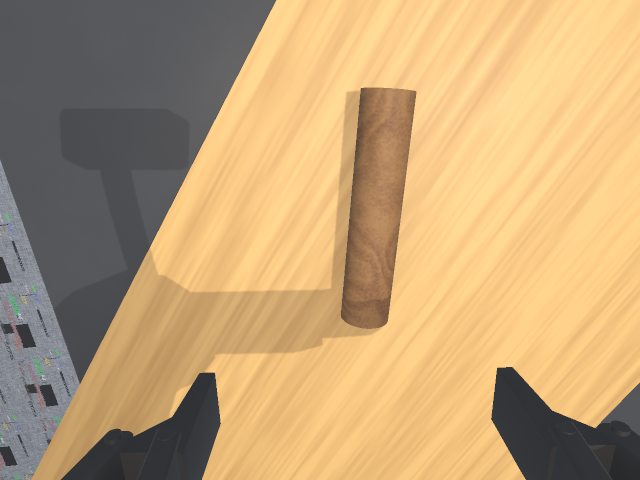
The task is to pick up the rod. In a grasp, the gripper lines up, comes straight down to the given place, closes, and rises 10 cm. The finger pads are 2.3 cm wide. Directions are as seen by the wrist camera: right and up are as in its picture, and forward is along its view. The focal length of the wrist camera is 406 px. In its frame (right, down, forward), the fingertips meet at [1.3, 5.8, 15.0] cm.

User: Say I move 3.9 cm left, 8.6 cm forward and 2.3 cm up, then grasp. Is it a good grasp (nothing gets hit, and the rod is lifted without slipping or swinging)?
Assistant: No.

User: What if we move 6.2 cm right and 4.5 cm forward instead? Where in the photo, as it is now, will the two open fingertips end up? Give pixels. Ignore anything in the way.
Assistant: [370, 362] and [583, 358]

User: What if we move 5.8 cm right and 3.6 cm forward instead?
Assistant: [364, 368] and [587, 364]
